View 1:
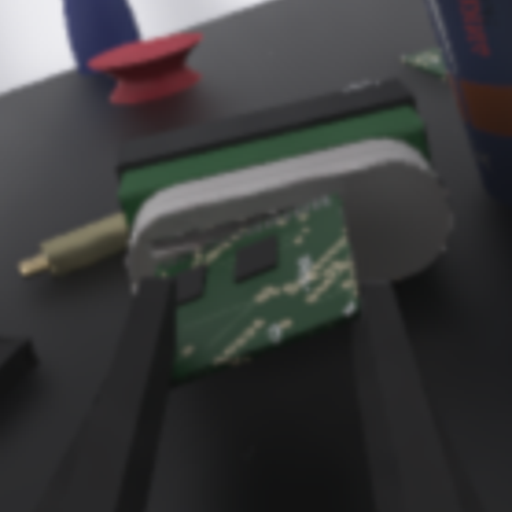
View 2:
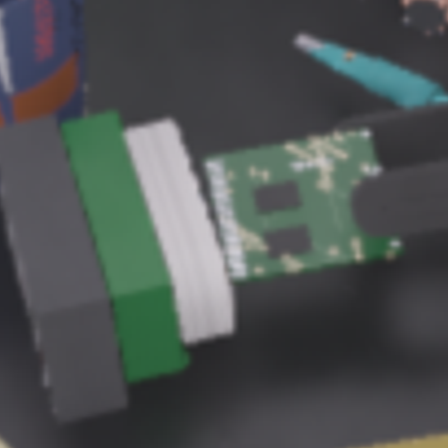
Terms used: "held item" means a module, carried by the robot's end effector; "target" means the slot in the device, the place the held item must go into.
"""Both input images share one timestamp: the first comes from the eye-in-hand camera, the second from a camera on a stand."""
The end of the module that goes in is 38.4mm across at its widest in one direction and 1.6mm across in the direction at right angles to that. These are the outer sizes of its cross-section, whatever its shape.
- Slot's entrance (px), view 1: (246, 226)
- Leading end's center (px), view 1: (247, 231)
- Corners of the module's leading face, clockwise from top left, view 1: (158, 263), (336, 191), (339, 198), (161, 270)
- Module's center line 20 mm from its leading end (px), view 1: (244, 282)
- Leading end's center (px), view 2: (217, 219)
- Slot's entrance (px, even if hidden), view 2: (206, 222)
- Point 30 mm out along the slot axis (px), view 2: (322, 195)
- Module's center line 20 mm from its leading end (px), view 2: (296, 206)
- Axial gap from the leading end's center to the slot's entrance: 2.8 mm
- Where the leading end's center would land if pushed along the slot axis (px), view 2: (206, 222)
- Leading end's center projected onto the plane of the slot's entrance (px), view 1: (246, 225)
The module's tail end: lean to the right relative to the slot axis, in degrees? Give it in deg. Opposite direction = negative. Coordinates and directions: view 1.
-4.4
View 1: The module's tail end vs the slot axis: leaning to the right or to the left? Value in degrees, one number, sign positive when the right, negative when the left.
-4.4
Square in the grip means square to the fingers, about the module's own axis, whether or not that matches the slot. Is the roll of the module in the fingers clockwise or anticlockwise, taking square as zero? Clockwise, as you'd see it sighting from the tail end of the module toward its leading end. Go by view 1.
Anticlockwise
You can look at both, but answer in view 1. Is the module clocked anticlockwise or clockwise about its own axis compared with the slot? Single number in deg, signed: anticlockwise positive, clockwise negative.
11.4
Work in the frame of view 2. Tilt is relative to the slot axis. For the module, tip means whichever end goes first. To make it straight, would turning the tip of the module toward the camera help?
Yes
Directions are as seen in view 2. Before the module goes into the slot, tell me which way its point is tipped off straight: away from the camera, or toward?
Away
